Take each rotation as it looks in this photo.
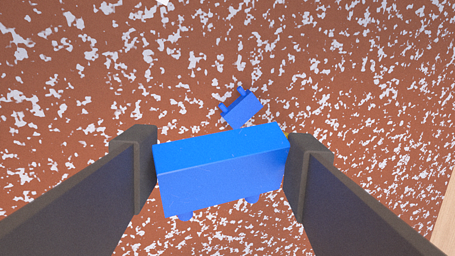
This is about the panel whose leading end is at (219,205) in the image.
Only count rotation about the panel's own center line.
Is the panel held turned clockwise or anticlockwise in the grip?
Anticlockwise

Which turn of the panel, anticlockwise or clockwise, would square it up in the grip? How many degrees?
19° clockwise
